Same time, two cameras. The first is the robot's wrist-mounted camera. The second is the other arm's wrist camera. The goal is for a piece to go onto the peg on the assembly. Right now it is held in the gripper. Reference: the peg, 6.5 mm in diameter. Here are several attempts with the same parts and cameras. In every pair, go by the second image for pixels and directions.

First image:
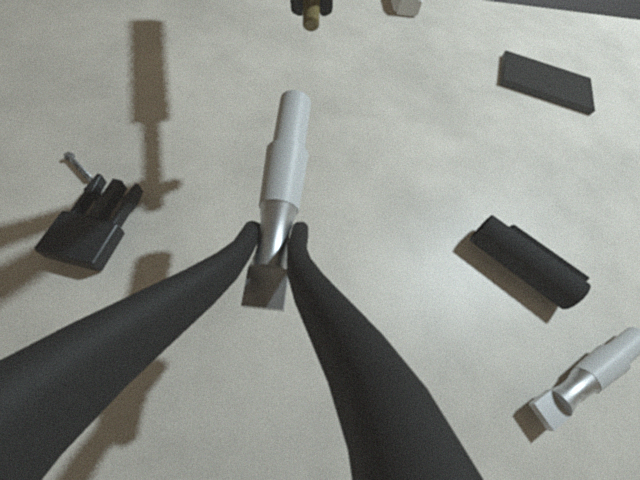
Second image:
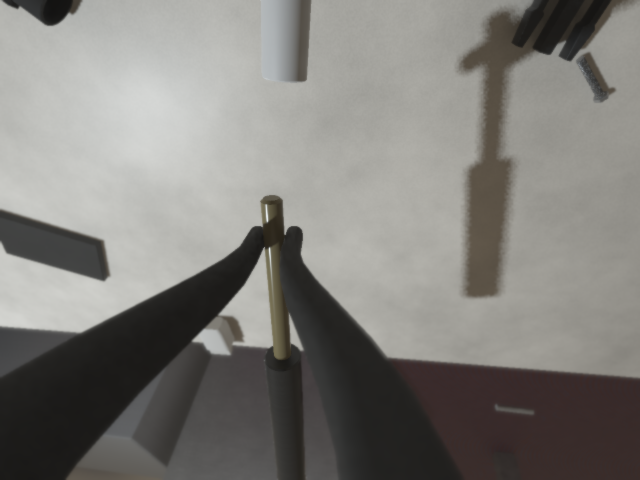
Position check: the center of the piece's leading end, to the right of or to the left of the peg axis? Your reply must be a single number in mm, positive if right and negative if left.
5.3

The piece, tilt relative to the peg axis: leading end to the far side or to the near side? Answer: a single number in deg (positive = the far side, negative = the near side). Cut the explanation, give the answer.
7

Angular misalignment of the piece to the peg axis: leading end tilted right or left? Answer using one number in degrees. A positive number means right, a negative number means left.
-4

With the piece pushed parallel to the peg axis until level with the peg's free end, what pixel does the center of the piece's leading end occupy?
[289, 194]

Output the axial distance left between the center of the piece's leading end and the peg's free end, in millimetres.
30.5

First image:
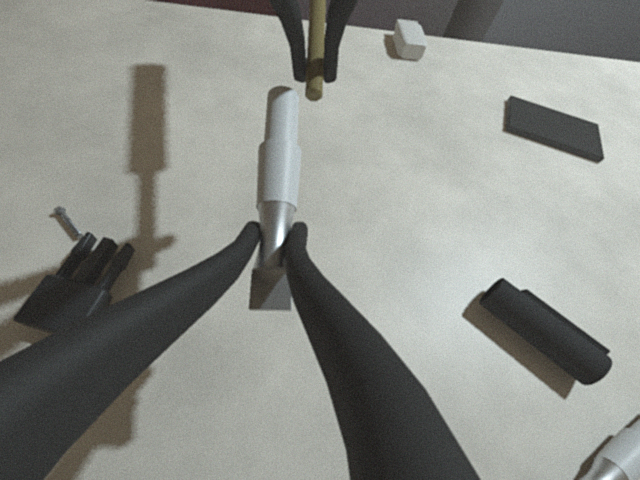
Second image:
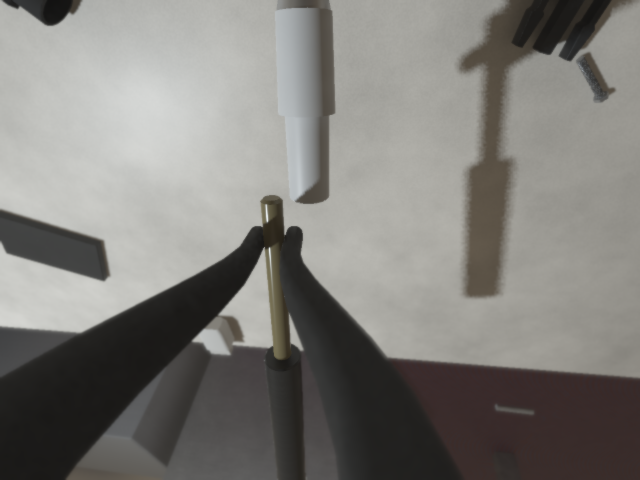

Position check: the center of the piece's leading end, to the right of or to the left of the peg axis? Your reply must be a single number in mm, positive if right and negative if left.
10.9

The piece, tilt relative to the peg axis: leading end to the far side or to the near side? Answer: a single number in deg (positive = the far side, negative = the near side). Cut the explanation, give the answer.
1

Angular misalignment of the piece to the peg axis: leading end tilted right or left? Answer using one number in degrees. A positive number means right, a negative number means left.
1

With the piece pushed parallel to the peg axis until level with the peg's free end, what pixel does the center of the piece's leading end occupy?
[309, 197]

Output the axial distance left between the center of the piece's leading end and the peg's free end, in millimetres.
0.3

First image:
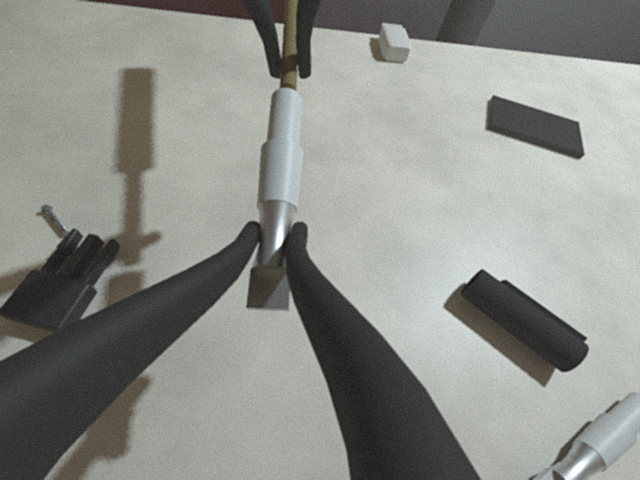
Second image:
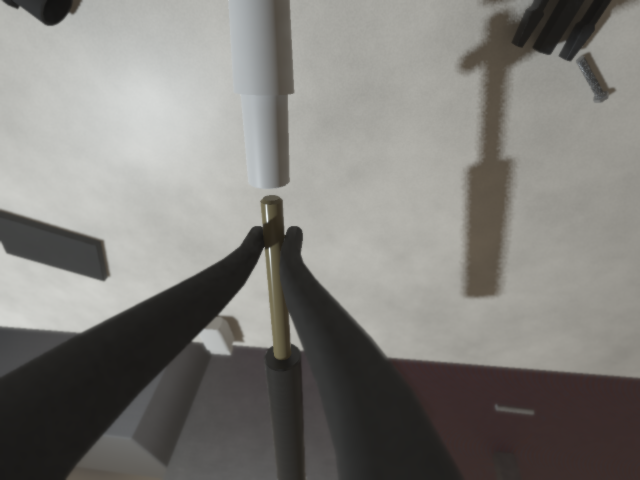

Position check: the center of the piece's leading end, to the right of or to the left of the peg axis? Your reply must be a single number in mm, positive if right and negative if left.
-0.3

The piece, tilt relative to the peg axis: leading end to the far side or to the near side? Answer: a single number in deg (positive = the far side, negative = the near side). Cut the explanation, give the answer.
2

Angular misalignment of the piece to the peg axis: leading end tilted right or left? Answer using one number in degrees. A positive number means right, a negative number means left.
-1

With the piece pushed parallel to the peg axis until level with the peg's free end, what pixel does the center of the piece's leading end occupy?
[270, 199]

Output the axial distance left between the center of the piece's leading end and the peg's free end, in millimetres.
5.2

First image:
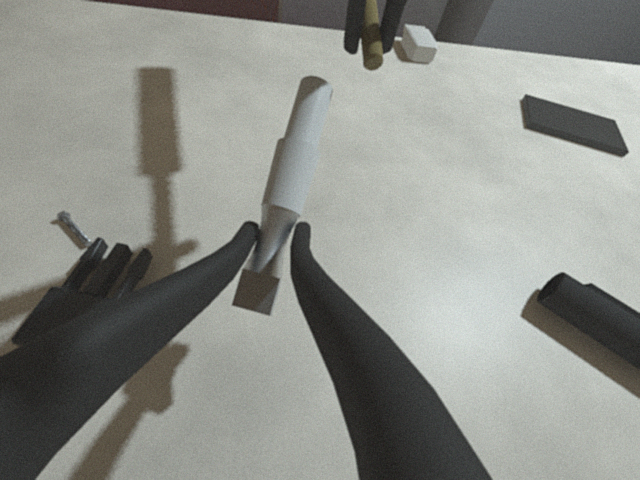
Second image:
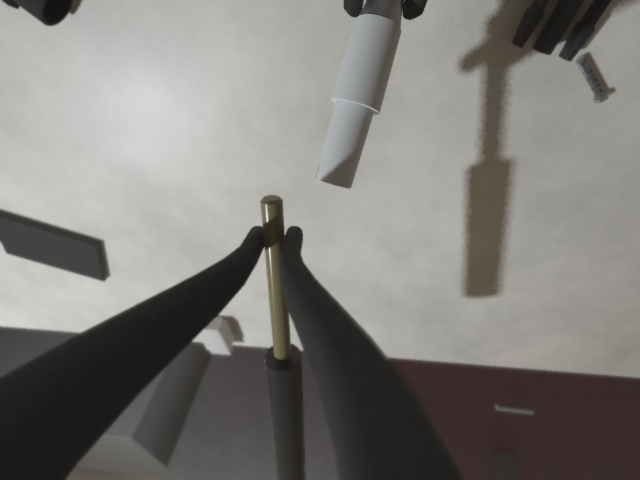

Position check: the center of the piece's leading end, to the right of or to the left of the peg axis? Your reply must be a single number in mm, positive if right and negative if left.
18.2

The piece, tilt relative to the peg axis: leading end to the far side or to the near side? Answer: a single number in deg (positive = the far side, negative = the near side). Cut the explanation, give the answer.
-12

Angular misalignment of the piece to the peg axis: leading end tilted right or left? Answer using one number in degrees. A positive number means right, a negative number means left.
-16

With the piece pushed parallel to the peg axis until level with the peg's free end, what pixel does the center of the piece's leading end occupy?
[332, 189]

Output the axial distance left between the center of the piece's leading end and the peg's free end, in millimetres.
2.0

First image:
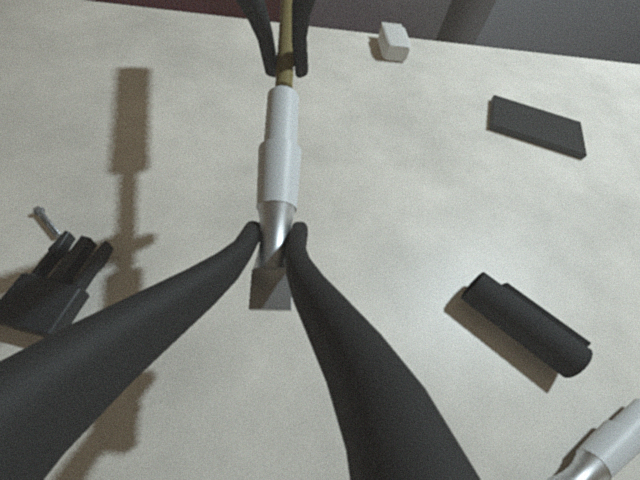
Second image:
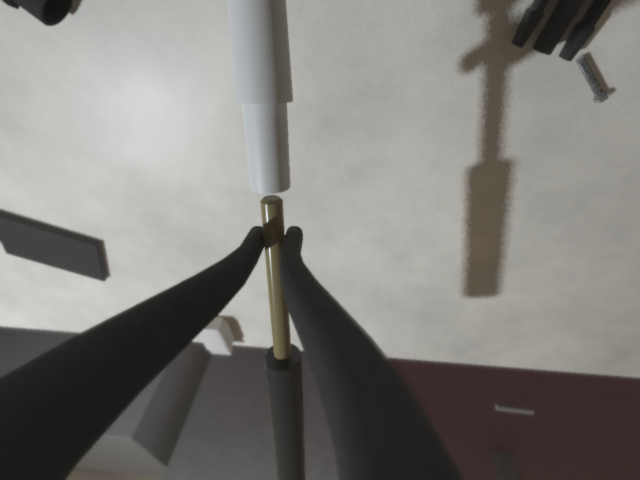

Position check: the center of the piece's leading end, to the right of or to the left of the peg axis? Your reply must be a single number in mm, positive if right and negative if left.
0.0

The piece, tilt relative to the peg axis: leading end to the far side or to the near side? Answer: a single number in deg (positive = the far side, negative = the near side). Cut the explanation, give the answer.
0

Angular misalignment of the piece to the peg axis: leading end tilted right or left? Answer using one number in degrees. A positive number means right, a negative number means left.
0

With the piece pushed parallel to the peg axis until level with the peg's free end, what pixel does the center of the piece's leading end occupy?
[271, 197]

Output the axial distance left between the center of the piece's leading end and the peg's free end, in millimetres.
3.0
